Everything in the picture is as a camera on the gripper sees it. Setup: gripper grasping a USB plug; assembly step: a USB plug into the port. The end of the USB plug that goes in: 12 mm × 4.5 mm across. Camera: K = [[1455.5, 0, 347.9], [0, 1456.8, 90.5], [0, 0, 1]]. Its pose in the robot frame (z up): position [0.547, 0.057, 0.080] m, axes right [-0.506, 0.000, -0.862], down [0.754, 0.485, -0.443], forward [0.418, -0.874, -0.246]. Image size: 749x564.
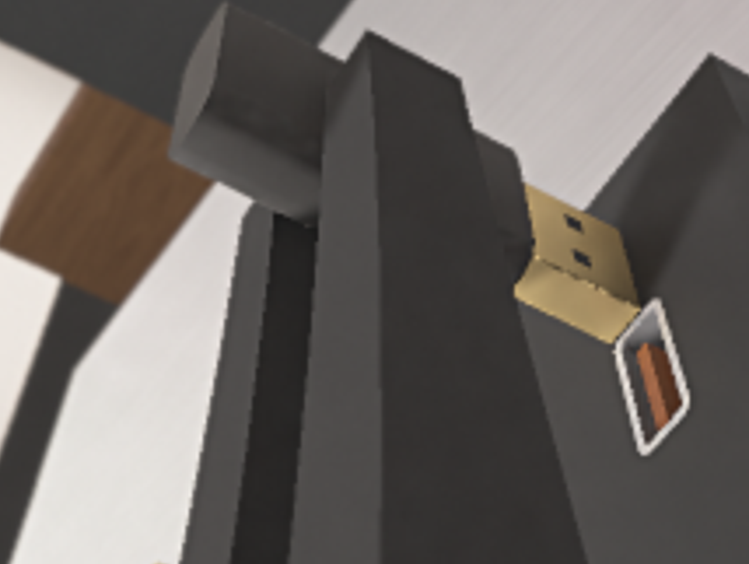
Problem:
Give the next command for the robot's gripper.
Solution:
Shift the USB plug 5 mm down in the image and 12 mm closer to the camera. Then guide it straight in.
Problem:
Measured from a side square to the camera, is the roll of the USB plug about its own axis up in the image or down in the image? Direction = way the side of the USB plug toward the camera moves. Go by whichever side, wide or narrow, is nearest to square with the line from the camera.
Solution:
down
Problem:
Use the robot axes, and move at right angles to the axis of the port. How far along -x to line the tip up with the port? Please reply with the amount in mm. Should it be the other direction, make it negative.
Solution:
+1
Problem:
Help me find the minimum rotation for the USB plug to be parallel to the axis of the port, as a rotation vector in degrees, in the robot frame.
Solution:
[0, 0, 0]
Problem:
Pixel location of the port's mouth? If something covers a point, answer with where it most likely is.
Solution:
[650, 374]
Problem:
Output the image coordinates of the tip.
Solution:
[616, 285]
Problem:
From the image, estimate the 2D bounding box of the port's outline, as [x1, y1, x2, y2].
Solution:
[620, 305, 684, 447]
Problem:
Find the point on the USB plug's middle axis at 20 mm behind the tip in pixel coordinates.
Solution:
[424, 189]
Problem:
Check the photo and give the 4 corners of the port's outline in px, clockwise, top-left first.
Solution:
[654, 305], [684, 405], [646, 447], [620, 345]
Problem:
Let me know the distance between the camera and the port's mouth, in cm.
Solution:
12.2 cm
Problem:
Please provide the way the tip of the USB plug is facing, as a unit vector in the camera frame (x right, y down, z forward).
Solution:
[0.86, 0.44, 0.25]
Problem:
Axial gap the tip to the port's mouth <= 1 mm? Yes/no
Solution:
yes
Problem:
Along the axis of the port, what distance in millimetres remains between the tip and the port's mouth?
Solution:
0 mm
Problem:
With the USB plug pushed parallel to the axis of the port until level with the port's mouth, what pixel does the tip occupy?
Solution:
[617, 286]
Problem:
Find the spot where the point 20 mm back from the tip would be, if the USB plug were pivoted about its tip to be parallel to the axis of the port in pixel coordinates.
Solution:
[424, 189]
